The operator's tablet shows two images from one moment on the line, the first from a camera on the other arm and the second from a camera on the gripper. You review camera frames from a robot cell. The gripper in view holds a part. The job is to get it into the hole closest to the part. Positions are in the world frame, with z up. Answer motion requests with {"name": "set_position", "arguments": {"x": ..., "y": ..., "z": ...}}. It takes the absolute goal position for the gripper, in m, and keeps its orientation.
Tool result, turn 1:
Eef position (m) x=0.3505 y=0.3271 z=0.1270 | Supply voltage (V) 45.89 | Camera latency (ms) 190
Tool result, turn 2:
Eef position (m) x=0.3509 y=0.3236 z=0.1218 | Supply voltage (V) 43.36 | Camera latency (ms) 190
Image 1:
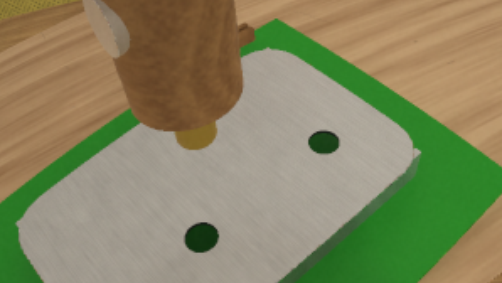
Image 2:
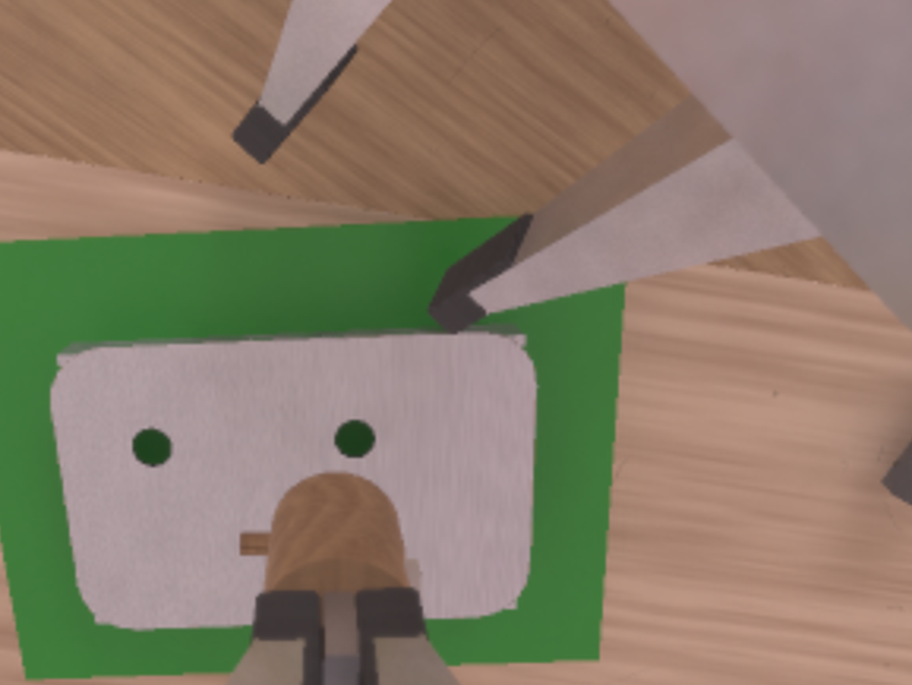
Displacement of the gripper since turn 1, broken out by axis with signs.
x=0.0004 y=-0.0035 z=-0.0052

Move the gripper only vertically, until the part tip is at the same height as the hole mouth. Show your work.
Now at x=0.3509 y=0.3236 z=0.1218
Move by x=0.0000 y=0.0000 z=-0.0479
x: 0.3509 + 0.0000 = 0.3509
y: 0.3236 + 0.0000 = 0.3236
z: 0.1218 - 0.0479 = 0.0739
Answer: {"name": "set_position", "arguments": {"x": 0.3509, "y": 0.3236, "z": 0.0739}}
